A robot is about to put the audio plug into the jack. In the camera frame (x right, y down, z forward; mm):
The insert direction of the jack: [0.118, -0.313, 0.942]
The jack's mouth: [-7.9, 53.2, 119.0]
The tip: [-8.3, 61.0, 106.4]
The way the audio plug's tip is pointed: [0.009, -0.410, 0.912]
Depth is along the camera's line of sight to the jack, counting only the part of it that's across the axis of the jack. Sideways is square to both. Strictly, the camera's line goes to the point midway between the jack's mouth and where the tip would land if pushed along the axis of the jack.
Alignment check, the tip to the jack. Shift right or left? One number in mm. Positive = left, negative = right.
2

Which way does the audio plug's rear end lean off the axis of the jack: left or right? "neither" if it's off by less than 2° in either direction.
Right

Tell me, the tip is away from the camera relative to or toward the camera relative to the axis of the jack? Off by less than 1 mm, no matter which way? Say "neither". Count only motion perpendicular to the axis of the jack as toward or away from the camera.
Away

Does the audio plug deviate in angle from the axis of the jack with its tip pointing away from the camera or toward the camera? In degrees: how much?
Toward, 4.5°
